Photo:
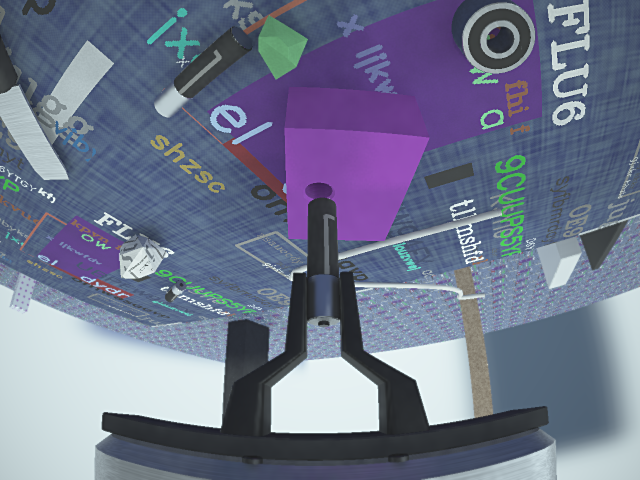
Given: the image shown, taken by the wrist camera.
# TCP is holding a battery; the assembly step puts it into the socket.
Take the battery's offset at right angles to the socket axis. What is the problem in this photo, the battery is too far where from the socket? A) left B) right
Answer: B
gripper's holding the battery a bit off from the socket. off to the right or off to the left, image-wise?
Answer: to the right
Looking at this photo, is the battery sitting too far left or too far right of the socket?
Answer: It's sitting too far right.
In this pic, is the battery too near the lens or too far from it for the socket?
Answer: Too near
